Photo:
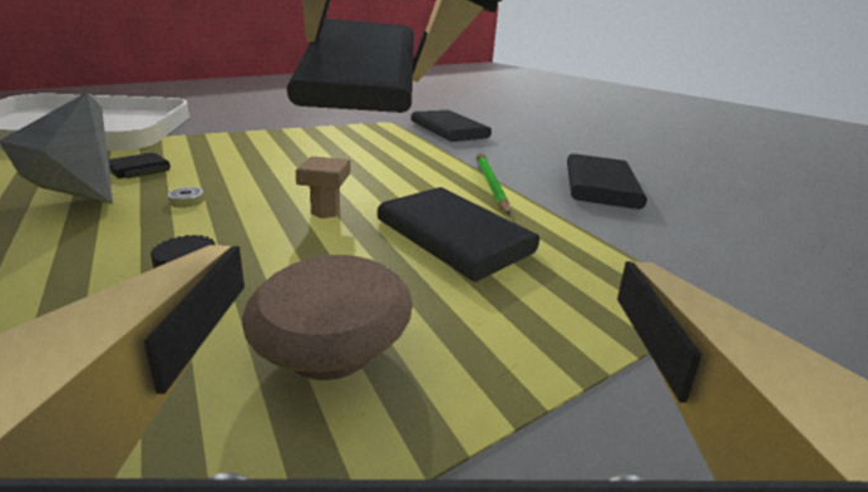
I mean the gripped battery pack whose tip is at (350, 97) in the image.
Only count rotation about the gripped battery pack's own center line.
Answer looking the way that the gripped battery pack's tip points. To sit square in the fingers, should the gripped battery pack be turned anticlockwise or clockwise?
Anticlockwise
